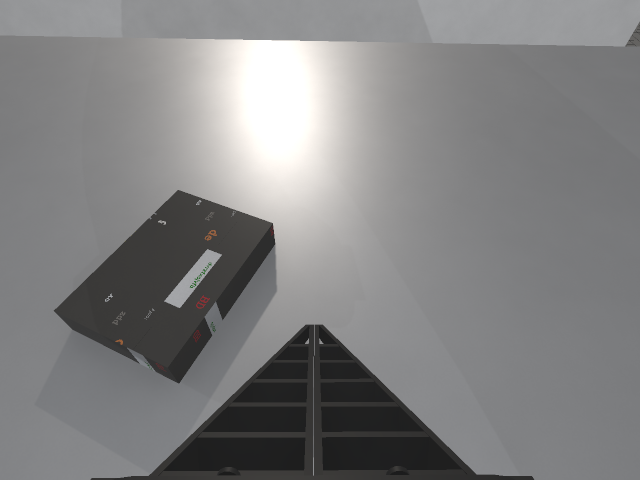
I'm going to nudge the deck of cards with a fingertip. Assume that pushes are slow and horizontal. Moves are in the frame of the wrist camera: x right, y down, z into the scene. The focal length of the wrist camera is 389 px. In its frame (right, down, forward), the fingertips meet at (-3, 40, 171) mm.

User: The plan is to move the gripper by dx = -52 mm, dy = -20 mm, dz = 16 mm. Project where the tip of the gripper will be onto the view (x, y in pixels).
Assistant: (207, 281)

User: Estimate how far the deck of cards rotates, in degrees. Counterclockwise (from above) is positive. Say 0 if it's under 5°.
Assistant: 0
